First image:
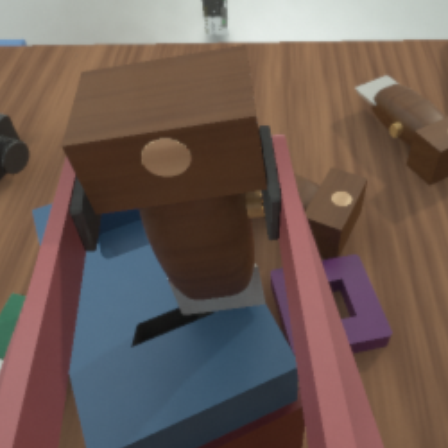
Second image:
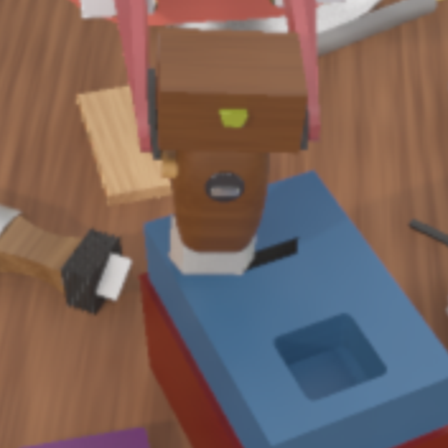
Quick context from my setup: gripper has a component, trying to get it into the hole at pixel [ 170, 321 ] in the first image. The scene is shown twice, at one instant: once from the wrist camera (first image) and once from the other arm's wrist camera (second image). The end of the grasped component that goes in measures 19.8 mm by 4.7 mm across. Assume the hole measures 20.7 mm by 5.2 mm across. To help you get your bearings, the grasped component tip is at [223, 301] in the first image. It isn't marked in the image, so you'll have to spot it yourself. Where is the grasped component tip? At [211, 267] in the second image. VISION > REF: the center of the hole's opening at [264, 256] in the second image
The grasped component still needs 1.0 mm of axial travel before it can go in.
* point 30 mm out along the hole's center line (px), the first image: [147, 243]
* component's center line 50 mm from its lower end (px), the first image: [175, 142]
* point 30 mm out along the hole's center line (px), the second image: [265, 161]
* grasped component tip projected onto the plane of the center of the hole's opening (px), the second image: [212, 269]
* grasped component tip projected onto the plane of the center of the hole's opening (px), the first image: [223, 303]
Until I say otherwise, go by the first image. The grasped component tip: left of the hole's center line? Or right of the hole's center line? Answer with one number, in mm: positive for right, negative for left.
13.3
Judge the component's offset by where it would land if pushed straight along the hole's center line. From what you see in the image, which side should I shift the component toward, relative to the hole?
The left
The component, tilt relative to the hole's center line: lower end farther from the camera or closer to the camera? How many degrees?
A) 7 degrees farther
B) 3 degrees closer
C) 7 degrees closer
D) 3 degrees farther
B
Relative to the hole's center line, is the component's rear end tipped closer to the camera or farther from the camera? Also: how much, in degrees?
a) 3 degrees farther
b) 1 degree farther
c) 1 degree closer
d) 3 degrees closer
a
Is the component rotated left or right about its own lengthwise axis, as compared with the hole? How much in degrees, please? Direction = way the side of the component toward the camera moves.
left, 20 degrees
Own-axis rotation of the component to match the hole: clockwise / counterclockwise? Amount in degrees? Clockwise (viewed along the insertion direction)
counterclockwise, 20 degrees
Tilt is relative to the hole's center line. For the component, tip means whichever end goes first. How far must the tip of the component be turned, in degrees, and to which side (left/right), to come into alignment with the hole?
5 degrees, left
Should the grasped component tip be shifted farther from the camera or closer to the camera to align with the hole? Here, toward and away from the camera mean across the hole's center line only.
closer
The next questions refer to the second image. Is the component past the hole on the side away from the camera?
No
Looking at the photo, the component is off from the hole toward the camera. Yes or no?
Yes
